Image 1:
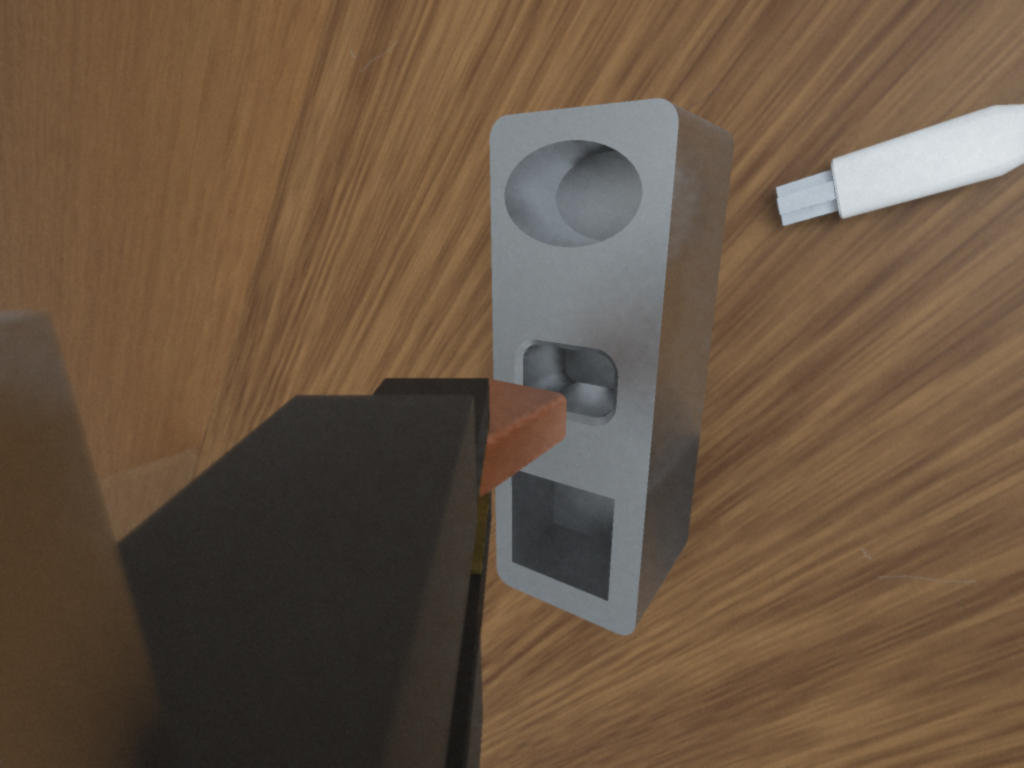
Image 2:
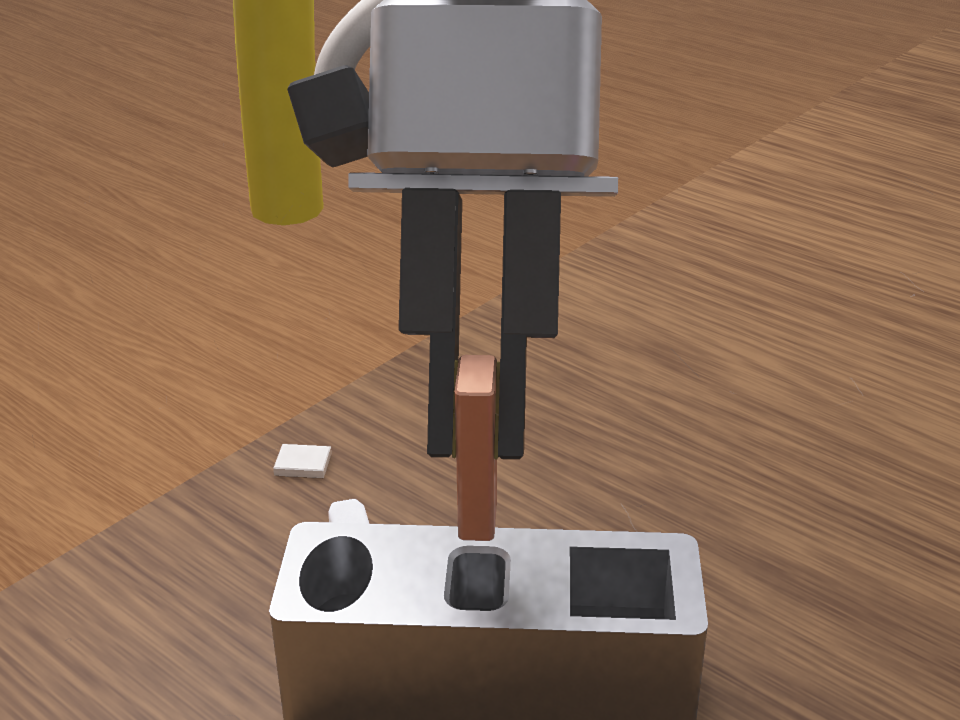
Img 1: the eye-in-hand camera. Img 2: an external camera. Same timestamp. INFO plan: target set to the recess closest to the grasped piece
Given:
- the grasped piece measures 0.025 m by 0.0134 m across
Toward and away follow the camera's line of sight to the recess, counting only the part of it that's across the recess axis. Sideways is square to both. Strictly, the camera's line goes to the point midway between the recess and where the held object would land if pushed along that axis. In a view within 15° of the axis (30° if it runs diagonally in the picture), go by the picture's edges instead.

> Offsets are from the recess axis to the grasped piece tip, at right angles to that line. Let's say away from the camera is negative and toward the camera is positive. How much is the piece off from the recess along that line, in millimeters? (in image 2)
-3 mm

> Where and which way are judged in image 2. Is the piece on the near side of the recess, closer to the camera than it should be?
No
